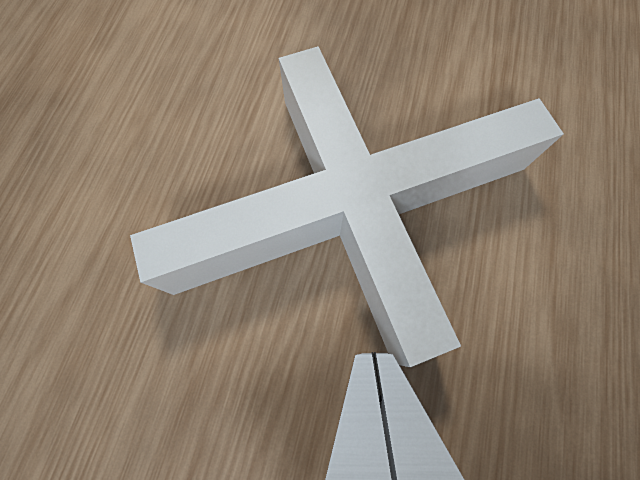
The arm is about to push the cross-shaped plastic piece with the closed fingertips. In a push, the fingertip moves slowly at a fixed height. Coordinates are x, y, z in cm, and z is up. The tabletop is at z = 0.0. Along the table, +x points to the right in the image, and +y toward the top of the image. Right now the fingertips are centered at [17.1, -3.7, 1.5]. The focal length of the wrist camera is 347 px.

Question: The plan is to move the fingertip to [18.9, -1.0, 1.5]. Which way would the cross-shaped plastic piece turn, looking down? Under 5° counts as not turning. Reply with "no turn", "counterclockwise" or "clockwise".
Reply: counterclockwise
